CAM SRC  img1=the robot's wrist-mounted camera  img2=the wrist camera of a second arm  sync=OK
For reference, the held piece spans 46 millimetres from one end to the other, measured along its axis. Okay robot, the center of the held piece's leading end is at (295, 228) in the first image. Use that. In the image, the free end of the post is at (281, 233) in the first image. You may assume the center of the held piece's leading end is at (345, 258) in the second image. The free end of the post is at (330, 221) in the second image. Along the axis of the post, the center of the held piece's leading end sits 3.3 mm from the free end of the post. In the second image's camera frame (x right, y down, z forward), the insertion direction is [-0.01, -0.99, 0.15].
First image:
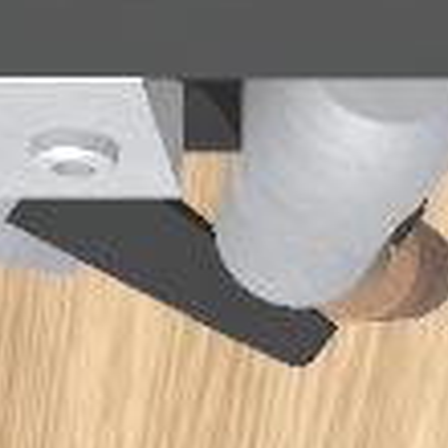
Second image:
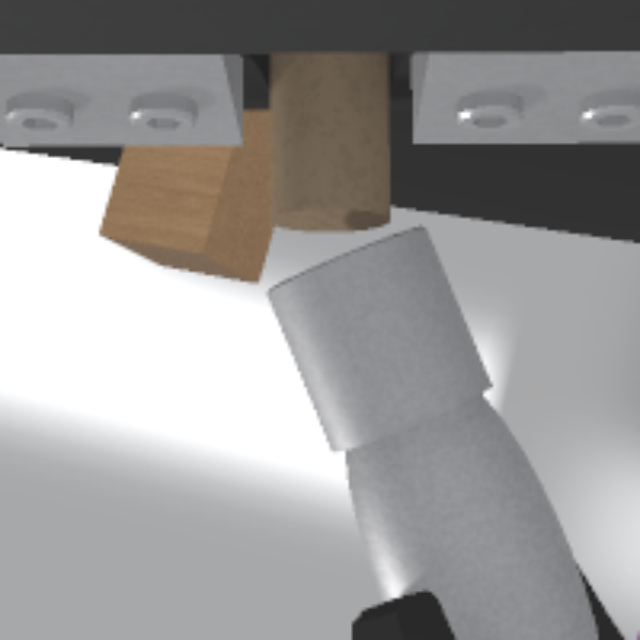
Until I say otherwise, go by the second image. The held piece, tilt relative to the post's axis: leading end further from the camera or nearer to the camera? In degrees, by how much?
Nearer, 6 degrees

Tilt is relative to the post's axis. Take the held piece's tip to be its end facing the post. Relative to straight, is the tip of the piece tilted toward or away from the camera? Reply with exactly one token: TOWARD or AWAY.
TOWARD

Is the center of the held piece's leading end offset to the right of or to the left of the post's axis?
Right

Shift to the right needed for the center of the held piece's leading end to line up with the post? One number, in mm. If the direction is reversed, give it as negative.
-1

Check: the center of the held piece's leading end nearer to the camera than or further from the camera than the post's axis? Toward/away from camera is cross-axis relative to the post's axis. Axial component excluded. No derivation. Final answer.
Further

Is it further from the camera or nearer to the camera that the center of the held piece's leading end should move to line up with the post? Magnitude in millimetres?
Nearer, 1 mm

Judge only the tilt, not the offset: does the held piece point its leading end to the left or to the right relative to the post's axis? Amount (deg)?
Left, 22 degrees
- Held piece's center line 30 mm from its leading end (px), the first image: (349, 118)
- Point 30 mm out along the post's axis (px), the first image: (219, 215)
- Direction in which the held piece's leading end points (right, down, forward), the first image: [-0.21, 0.20, 0.96]
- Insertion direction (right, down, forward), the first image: [0.10, -0.05, 0.99]
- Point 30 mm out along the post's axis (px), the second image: (332, 550)
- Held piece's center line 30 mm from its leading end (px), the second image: (469, 556)
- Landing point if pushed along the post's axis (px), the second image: (345, 224)
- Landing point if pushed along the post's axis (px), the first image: (301, 230)

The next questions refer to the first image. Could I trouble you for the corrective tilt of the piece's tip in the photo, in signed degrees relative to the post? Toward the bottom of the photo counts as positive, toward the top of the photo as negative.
-14°

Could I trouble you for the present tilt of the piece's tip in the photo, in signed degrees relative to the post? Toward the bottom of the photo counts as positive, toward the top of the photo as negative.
+14°
